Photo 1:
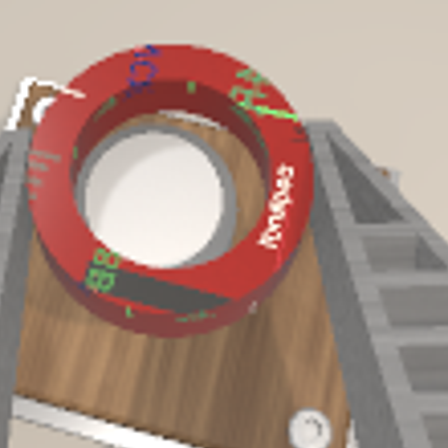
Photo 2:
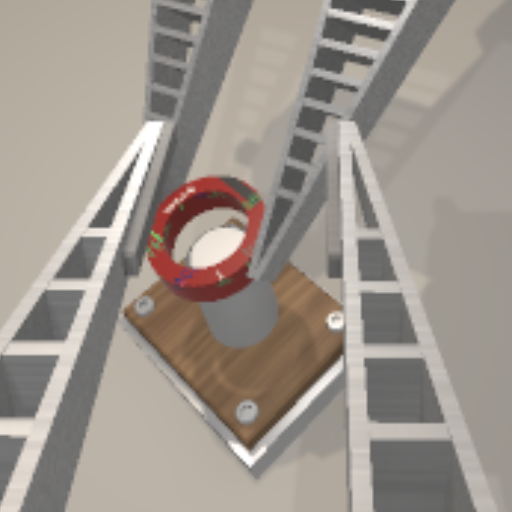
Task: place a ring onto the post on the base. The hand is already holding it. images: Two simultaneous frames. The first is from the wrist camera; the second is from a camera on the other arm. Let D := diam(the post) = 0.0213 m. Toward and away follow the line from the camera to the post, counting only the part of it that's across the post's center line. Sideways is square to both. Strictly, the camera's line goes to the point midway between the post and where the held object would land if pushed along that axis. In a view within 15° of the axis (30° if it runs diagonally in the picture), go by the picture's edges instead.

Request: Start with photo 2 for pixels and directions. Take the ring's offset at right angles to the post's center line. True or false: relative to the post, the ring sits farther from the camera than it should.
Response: True
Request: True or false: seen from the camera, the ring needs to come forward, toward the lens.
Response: True
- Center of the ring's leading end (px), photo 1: [169, 198]
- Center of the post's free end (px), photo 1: [153, 198]
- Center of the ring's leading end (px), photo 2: [214, 245]
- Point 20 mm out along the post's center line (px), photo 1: [152, 143]
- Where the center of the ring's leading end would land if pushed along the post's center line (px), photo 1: [169, 202]
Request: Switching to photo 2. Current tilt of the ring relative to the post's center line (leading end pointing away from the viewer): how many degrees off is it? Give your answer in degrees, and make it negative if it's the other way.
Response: 3.1
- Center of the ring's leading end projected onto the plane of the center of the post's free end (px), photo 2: [216, 249]
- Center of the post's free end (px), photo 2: [220, 253]
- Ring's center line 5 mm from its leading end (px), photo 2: [209, 235]
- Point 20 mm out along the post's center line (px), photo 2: [204, 207]
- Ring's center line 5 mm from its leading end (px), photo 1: [170, 181]
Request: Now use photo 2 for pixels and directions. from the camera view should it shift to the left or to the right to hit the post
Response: to the right
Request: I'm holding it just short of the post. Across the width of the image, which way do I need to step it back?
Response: To the right.
